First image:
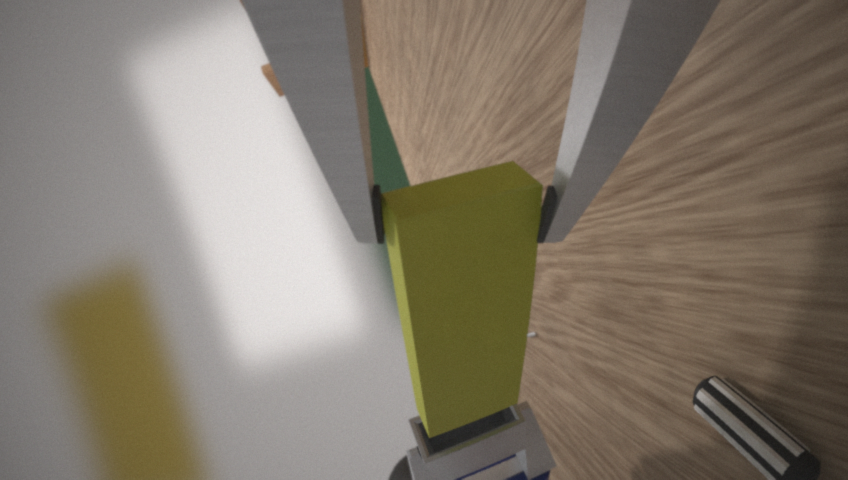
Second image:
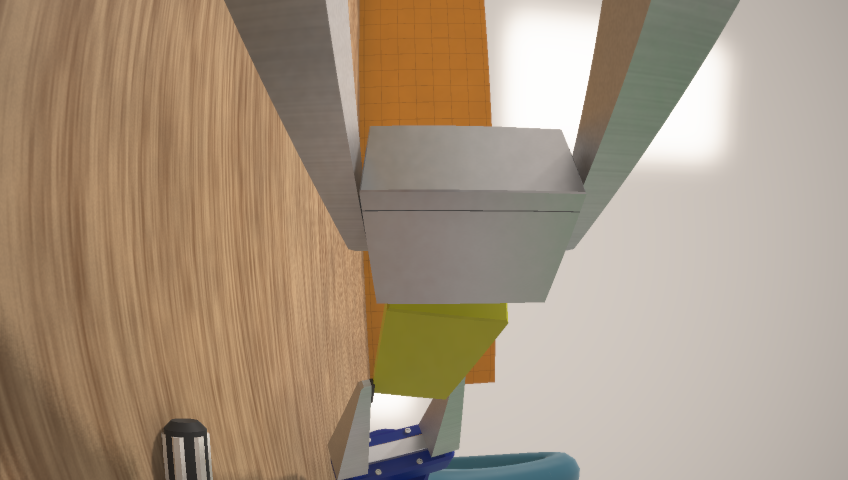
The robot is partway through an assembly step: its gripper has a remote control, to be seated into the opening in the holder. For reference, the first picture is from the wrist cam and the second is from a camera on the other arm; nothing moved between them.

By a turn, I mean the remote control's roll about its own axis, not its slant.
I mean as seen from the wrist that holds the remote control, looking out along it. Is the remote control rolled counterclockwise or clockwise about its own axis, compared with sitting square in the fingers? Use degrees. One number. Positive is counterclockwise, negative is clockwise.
+20
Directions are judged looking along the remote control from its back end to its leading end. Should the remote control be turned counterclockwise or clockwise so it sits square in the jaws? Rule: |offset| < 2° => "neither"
clockwise
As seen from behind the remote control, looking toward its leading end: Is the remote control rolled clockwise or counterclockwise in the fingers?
counterclockwise
